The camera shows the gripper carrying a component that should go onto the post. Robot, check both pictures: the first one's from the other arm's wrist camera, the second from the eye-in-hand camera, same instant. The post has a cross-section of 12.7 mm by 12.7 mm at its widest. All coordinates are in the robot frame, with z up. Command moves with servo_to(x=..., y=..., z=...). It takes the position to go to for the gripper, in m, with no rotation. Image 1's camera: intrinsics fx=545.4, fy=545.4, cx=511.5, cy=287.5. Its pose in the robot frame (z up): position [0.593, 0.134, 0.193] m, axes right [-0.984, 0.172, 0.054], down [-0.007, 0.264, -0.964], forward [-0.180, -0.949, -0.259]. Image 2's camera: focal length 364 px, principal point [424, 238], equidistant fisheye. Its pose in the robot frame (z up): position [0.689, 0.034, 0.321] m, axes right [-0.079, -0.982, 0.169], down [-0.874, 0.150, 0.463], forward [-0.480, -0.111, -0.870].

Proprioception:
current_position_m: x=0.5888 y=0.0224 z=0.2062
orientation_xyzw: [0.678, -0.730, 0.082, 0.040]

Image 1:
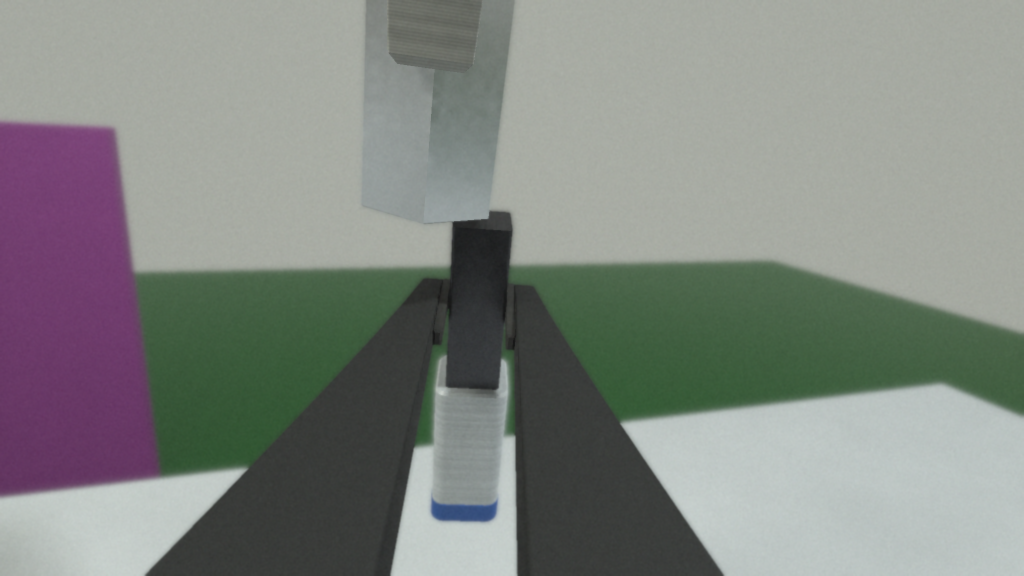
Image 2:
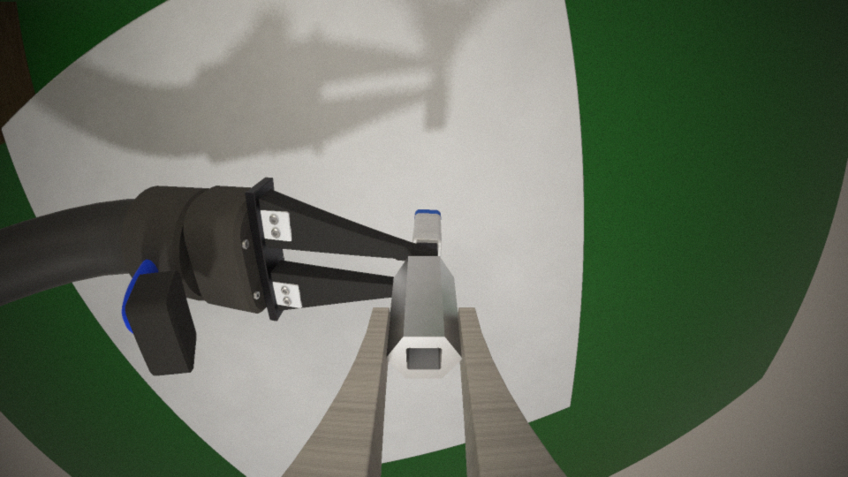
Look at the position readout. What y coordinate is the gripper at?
0.0224
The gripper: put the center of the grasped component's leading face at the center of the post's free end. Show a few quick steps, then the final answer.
Now at x=0.5888 y=0.0224 z=0.2062
Move by x=-0.0118 y=-0.0003 z=-0.0030
x: 0.5888 - 0.0118 = 0.5770
y: 0.0224 - 0.0003 = 0.0221
z: 0.2062 - 0.0030 = 0.2032
So: servo_to(x=0.5770, y=0.0221, z=0.2032)
